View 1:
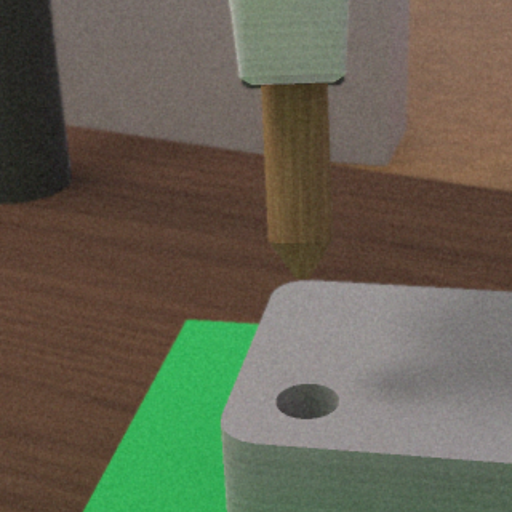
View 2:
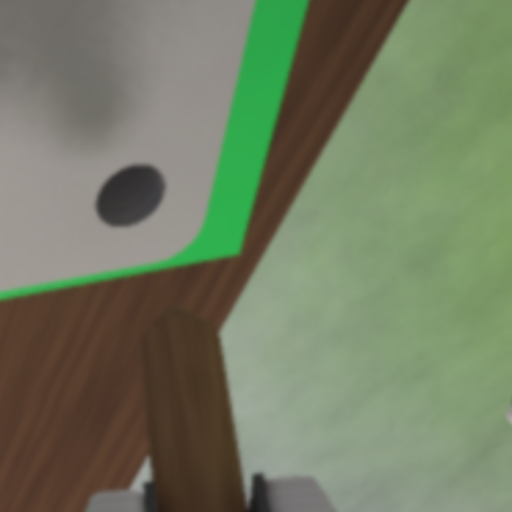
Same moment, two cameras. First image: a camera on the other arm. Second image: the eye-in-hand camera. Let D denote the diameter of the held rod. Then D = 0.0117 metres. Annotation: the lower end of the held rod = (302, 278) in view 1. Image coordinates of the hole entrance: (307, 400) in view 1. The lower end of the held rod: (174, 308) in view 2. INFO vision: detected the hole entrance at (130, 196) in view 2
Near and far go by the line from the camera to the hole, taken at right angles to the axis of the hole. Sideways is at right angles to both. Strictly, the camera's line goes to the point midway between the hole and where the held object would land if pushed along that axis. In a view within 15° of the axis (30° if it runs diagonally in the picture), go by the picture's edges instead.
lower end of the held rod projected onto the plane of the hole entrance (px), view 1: (305, 390)
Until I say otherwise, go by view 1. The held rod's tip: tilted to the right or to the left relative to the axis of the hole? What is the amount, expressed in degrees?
1° right
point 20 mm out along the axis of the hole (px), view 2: (185, 280)
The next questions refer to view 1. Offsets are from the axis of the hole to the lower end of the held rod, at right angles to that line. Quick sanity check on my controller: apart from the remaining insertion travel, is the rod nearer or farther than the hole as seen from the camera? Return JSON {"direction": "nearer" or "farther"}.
{"direction": "farther"}
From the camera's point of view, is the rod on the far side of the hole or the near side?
The far side
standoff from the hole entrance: 24.0 mm
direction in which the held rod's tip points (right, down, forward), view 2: [-0.09, -0.84, 0.54]
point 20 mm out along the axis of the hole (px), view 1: (305, 307)
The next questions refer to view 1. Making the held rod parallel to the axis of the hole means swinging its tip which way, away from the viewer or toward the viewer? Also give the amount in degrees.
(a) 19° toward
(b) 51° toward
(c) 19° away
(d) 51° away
c
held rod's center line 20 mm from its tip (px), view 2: (189, 421)
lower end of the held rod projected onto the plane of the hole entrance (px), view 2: (110, 204)
